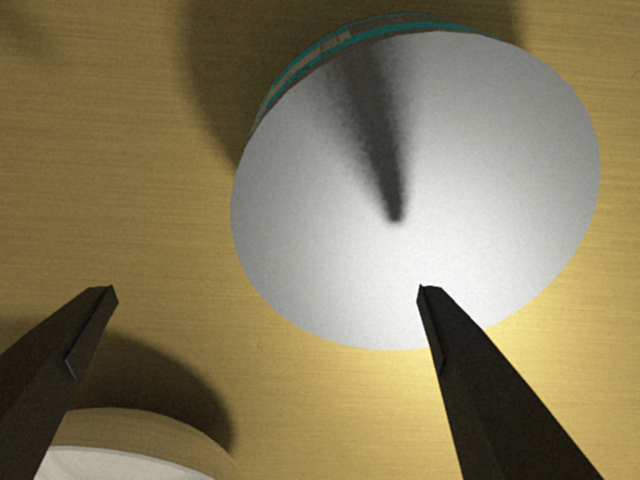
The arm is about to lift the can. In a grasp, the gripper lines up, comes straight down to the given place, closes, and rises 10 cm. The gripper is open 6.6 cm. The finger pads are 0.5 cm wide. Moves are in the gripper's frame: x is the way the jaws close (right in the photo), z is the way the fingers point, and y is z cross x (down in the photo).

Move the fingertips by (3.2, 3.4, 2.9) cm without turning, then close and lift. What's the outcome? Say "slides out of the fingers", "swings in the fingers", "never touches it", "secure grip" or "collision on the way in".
slides out of the fingers
